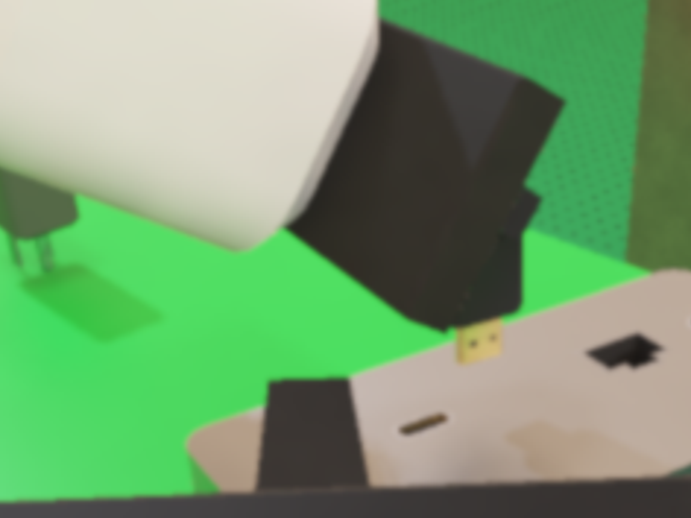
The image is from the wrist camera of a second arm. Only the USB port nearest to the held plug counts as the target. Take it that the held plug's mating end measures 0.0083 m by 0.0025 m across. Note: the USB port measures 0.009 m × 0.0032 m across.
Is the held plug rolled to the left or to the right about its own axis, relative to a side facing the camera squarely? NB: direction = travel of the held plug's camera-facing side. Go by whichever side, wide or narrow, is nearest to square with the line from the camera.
Right
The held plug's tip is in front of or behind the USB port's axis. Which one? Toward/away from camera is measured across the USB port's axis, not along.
Behind
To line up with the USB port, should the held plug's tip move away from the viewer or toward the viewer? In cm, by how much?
0.57 cm toward
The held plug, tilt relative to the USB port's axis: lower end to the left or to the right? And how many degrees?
0.1° right
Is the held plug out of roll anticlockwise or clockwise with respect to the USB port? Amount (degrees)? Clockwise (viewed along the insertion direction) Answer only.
0.0°
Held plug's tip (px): (478, 358)
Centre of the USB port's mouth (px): (423, 424)
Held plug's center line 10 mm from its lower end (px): (478, 297)
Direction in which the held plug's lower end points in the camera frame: [0.04, 0.86, 0.51]
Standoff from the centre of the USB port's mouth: 0.85 cm
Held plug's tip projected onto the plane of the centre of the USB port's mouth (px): (478, 404)
